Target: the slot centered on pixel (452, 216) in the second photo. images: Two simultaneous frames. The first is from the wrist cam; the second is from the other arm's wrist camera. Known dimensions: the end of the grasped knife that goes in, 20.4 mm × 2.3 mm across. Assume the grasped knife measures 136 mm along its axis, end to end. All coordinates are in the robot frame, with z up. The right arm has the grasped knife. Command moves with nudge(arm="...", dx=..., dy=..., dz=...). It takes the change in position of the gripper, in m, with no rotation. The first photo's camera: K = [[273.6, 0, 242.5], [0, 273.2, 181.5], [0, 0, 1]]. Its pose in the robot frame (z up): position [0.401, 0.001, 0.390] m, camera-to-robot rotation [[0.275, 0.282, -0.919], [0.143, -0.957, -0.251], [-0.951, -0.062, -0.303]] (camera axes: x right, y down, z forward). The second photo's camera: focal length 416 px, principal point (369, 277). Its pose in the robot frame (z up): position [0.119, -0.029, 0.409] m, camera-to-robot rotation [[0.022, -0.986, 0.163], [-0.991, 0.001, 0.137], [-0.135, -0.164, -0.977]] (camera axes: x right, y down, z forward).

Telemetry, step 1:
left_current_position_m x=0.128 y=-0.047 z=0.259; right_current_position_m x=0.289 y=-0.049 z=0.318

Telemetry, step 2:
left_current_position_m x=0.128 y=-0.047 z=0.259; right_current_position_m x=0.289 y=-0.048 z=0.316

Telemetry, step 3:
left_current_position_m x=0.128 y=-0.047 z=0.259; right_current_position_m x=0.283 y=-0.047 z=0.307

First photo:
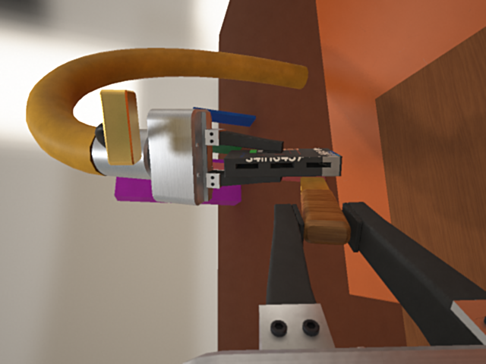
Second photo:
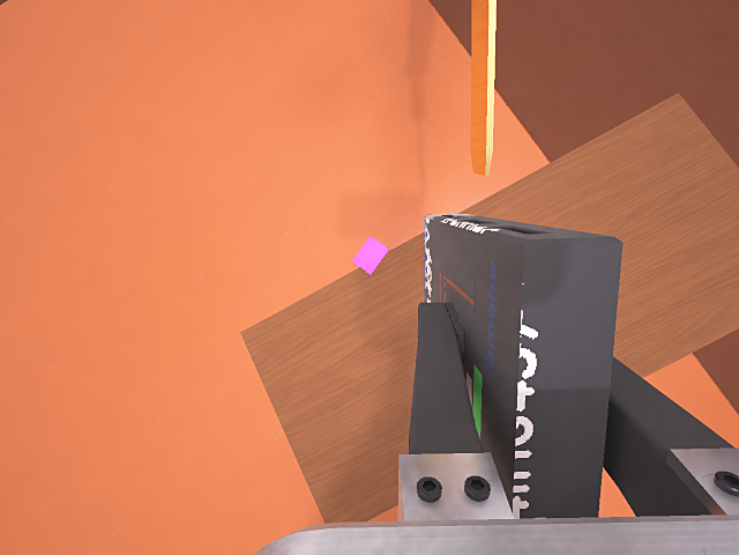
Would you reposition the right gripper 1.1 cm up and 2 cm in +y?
nudge(arm="right", dx=0.000, dy=0.020, dz=0.011)
